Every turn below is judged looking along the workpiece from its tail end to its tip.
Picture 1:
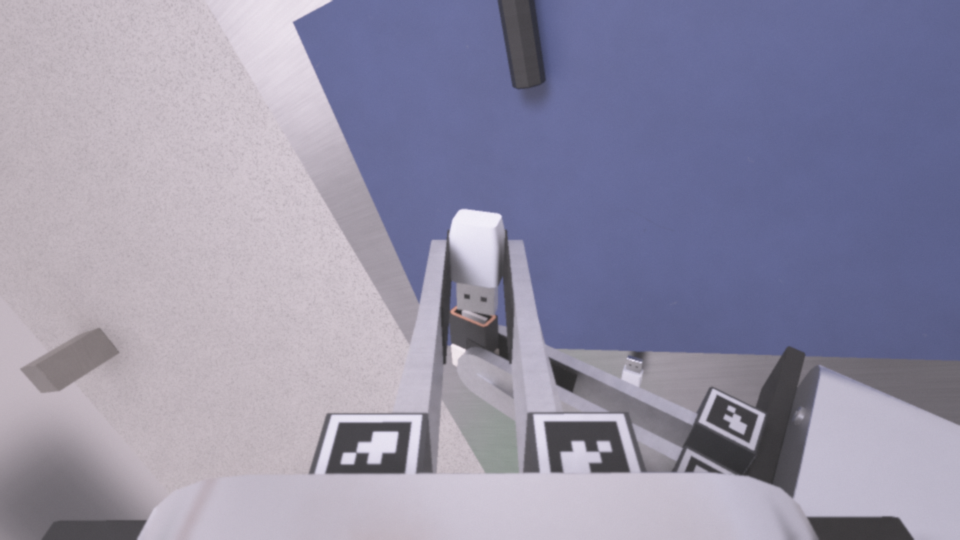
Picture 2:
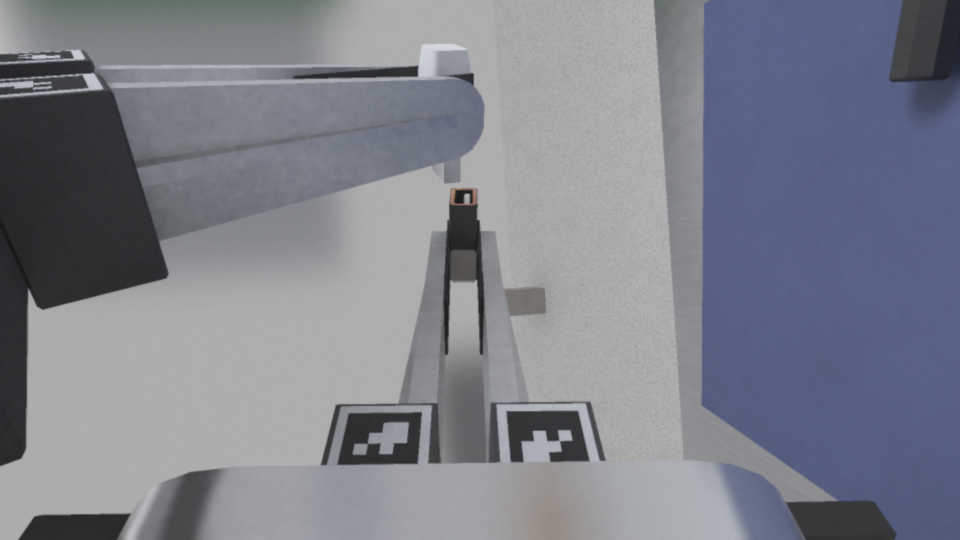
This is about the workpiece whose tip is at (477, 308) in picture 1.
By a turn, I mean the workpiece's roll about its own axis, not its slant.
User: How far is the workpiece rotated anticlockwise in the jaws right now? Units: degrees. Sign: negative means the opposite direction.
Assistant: -16
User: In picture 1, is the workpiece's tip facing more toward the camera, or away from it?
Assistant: Away
